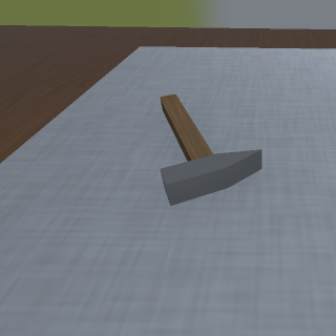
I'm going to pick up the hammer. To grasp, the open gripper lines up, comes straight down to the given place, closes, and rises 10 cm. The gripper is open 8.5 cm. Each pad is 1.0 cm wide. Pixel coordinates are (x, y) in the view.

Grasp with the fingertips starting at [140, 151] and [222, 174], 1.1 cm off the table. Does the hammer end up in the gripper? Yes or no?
No
